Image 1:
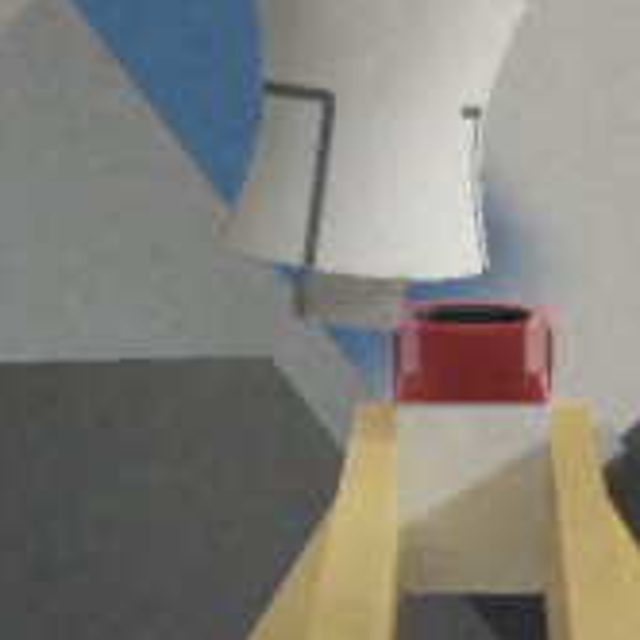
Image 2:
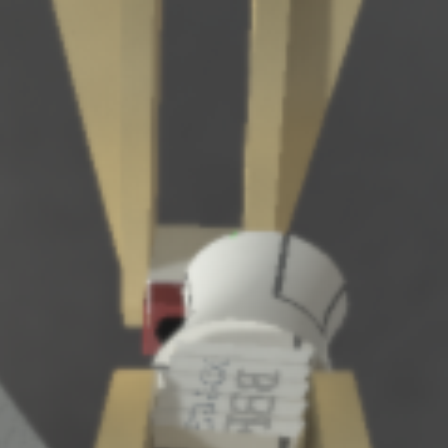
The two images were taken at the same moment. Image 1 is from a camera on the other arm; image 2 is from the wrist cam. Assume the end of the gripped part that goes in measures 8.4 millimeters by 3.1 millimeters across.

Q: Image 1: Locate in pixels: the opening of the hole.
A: x=472, y=314

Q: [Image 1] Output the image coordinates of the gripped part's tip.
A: x=346, y=321

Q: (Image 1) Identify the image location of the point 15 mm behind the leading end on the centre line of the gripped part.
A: x=369, y=125

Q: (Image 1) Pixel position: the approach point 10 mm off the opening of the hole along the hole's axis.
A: x=473, y=201

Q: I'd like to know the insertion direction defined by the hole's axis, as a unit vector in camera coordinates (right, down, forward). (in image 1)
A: [-0.01, 0.94, 0.35]

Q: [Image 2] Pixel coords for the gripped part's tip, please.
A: x=269, y=274

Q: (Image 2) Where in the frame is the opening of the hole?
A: x=193, y=332

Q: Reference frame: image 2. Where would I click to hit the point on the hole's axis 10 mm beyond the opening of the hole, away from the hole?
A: x=190, y=371

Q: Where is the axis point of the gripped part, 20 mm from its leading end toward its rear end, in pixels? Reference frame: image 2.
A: x=249, y=363

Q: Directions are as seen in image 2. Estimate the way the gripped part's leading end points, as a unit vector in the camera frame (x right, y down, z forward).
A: [0.14, -0.53, 0.84]

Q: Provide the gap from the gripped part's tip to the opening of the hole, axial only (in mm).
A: 2.8

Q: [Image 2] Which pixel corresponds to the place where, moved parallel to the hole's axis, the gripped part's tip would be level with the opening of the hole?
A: x=269, y=264

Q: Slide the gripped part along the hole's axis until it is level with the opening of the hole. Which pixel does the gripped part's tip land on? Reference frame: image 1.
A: x=347, y=356

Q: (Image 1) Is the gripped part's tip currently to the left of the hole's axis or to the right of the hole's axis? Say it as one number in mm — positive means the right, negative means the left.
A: -10.3

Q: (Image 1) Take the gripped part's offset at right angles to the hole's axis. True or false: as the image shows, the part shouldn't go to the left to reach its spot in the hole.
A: True

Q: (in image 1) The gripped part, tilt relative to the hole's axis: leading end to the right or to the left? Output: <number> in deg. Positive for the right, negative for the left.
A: -8

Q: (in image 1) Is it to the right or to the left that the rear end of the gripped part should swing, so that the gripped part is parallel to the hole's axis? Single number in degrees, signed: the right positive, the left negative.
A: -8

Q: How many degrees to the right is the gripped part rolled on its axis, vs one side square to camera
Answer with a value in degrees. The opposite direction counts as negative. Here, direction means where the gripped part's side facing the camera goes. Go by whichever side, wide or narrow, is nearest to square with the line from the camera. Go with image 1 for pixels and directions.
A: -3

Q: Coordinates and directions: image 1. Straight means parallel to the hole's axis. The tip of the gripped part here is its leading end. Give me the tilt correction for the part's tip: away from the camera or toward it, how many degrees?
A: Away from the camera, 3°

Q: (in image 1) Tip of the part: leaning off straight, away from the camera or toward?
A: Toward

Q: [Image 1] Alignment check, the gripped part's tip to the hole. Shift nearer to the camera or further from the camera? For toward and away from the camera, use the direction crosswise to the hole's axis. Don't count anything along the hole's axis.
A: Further

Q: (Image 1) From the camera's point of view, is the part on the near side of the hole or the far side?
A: The near side.

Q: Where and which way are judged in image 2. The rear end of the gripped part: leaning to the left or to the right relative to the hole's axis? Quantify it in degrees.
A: 8° left

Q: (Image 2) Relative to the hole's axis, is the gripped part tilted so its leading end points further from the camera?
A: No

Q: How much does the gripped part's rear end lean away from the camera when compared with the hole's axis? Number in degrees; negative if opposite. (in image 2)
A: +3
